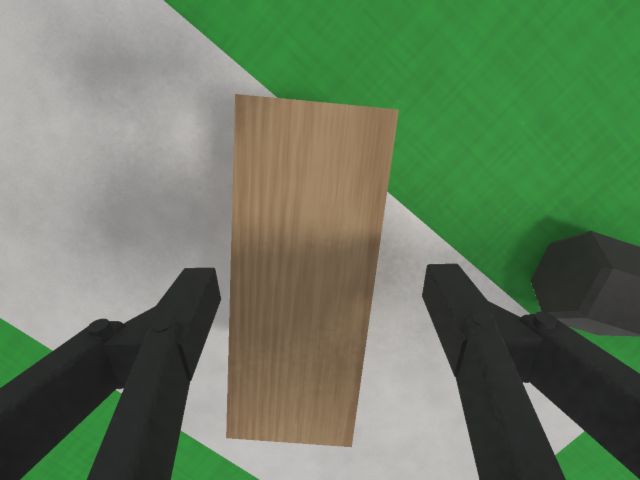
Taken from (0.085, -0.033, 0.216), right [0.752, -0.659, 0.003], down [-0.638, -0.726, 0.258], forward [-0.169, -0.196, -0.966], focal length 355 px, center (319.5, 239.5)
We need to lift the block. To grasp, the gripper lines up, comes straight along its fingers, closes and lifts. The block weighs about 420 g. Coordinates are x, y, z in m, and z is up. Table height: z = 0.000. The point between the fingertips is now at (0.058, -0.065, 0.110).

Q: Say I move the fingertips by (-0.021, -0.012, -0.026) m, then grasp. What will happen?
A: It's held firmly, and lifts cleanly.

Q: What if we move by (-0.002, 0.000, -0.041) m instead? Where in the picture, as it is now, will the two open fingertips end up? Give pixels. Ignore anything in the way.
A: (240, 251) and (392, 249)

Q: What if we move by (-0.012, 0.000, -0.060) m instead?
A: (234, 253) and (369, 251)
